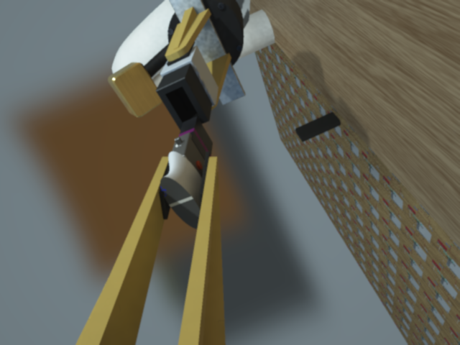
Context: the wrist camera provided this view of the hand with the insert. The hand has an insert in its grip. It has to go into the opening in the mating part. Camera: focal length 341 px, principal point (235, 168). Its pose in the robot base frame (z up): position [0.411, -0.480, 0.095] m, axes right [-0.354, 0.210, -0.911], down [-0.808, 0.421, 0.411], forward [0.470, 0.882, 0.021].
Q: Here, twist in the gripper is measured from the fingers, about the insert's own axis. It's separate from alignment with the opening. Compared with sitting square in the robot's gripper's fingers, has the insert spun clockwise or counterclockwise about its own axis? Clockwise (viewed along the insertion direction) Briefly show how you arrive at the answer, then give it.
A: Across its tip, its midline runs from (191, 134) to (205, 129)
Square in the fingers, that would run from (190, 132) to (205, 132)
So it's rolled about 25° counterclockwise
Answer: counterclockwise

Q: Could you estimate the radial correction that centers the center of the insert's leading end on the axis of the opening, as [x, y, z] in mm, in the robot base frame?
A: [8.0, -13.2, 1.1]

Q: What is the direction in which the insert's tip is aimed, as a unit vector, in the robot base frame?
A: [0.84, 0.49, -0.23]

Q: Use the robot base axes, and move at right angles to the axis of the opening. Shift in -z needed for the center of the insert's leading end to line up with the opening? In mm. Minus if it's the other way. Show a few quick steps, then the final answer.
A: Move right ≈ -10.6 mm, along [-0.47, 0.45, -0.76]
Move away from the camera ≈ -11.4 mm, along [-0.27, 0.75, 0.61]
z: -10.6 × -0.76 + -11.4 × 0.61 = 1.1 mm
Answer: -1.1

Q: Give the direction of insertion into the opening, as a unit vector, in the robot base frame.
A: [0.84, 0.49, -0.23]

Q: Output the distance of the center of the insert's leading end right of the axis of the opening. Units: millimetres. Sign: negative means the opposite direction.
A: +10.6

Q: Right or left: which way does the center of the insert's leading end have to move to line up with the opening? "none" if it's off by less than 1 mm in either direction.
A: left

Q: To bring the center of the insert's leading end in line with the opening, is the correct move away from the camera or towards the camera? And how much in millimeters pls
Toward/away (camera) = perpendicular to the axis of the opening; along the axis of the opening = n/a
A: towards, 11.4 mm
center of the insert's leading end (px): (198, 132)
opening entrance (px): (183, 106)
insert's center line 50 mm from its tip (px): (185, 193)
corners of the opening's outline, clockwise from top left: (165, 94), (182, 86), (200, 118), (183, 125)
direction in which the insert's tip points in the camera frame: [0.01, -0.57, 0.82]
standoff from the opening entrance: 0.2 mm
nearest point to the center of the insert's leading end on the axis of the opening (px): (183, 106)
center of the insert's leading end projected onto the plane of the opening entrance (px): (198, 131)
